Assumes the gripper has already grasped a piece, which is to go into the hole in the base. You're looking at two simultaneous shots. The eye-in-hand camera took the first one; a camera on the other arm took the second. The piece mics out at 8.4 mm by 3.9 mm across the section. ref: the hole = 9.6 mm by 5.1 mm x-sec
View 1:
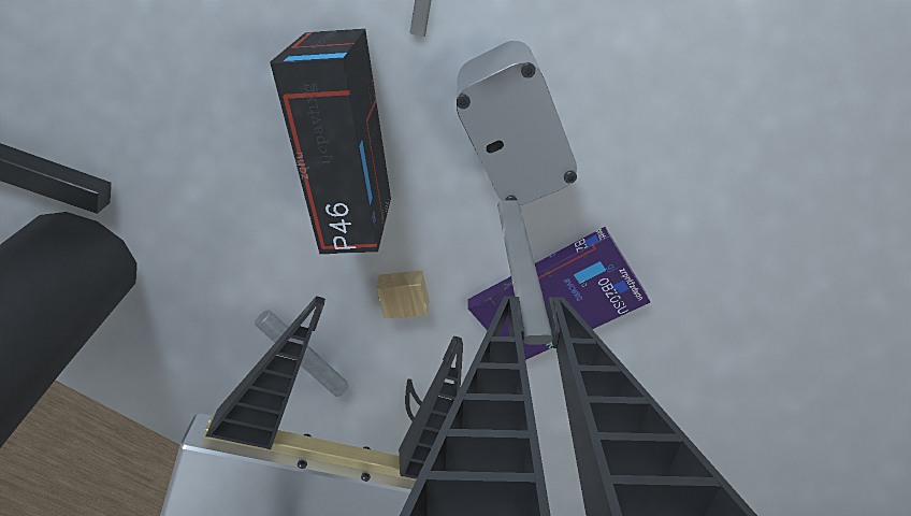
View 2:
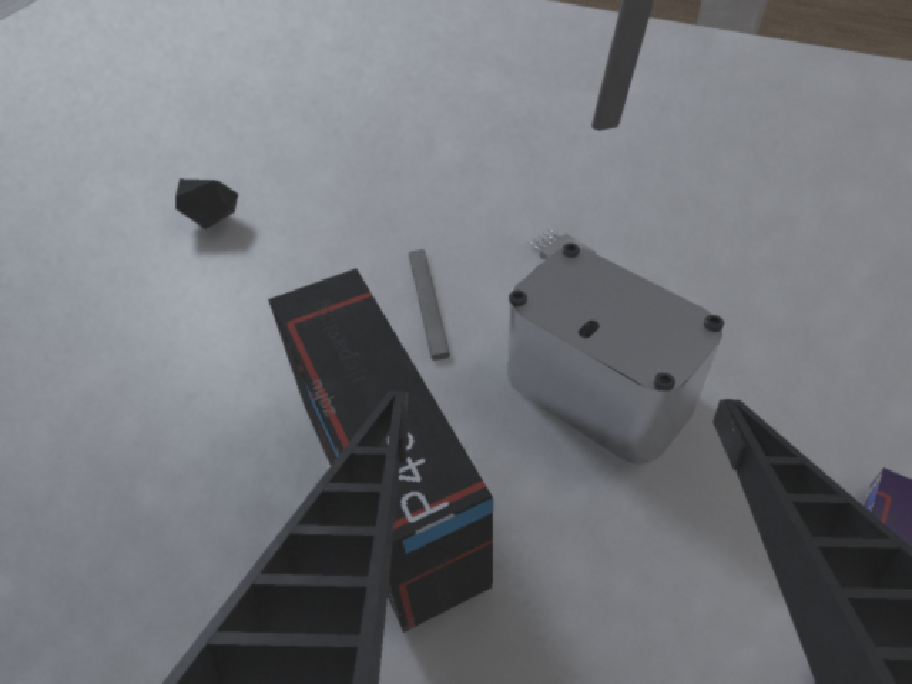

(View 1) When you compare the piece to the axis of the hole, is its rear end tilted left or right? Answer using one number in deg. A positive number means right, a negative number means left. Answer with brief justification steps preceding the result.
Tip at [508, 204]
50 mm back along its center line: [528, 296]
If it were straight, that would be at [520, 285]
The difference has a component of 6.7 px right
At about 3.3 px/mm, that's 6.7 / 3.3 = 2.0 mm
Its rear end leans asin(2.0 / 50) = 2° that way, so its tip points left
So: 2
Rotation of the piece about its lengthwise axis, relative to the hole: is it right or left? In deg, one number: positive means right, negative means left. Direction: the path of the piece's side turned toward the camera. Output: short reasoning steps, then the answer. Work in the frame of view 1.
Across its tip, its midline runs from [497, 204] to [519, 204]
Matched to the hole, that would run from [498, 208] to [518, 200]
So it's rolled about 27° right
So: 27
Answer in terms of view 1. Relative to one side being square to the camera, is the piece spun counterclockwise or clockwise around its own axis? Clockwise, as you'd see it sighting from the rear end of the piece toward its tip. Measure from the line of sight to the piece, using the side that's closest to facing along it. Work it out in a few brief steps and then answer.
Across its tip, its midline runs from [497, 204] to [519, 204]
Square to the camera, that would run from [497, 207] to [519, 202]
So it's rolled about 15° clockwise
So: clockwise
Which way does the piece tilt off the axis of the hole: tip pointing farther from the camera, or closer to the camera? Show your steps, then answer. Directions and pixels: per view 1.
Tip at [508, 204]
50 mm back along its center line: [528, 296]
If it were straight, that would be at [520, 285]
The difference has a component of 13.0 px farther from the camera
At about 2.55 px/mm, that's 13.0 / 2.55 = 5.1 mm
Its rear end leans asin(5.1 / 50) = 6° that way, so its tip points closer to the camera
So: closer
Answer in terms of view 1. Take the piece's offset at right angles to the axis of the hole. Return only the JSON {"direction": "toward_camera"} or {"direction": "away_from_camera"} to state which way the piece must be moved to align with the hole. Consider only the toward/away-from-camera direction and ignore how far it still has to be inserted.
{"direction": "away_from_camera"}
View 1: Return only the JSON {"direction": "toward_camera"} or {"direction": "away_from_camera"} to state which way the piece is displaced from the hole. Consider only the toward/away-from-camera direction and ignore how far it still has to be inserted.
{"direction": "toward_camera"}
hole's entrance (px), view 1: [494, 146]
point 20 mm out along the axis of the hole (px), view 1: [496, 163]
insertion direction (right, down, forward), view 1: [0.01, -0.57, 0.82]
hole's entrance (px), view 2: [588, 329]
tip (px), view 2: [605, 125]
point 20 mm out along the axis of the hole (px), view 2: [595, 289]
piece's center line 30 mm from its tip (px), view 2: [632, 22]
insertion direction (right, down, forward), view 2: [0.04, 0.65, 0.76]
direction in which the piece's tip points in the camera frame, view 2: [-0.05, 0.60, 0.80]
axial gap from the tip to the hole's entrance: 76.9 mm
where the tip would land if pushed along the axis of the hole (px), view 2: [579, 312]
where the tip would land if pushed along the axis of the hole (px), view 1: [497, 130]
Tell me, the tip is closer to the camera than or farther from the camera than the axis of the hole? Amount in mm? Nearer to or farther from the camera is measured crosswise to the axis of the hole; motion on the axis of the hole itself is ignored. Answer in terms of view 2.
farther, 7.4 mm
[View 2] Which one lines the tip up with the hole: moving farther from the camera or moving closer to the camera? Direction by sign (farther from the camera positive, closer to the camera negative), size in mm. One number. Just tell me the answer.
-7.4
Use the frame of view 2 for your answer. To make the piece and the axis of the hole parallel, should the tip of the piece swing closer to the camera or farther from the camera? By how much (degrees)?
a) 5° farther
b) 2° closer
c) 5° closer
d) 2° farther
b
